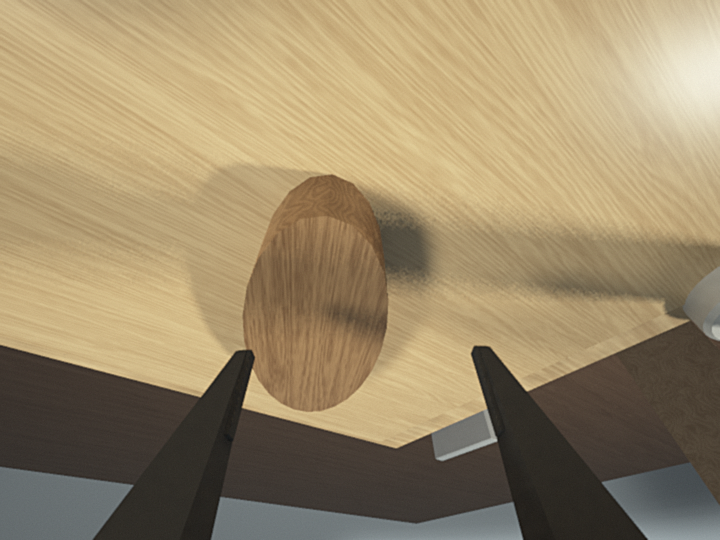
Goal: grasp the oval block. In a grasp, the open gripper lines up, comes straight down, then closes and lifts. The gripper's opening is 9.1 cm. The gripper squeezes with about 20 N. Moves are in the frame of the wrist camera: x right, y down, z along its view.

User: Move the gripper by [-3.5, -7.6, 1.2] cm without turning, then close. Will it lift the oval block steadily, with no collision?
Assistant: No.

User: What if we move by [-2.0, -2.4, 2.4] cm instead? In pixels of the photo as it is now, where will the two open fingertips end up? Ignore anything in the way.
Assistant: [229, 291] and [413, 288]

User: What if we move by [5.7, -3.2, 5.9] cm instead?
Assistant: [381, 275] and [532, 272]

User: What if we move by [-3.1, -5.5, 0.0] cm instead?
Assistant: [180, 220] and [398, 216]

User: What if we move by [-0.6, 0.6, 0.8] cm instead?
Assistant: [247, 362] and [452, 358]
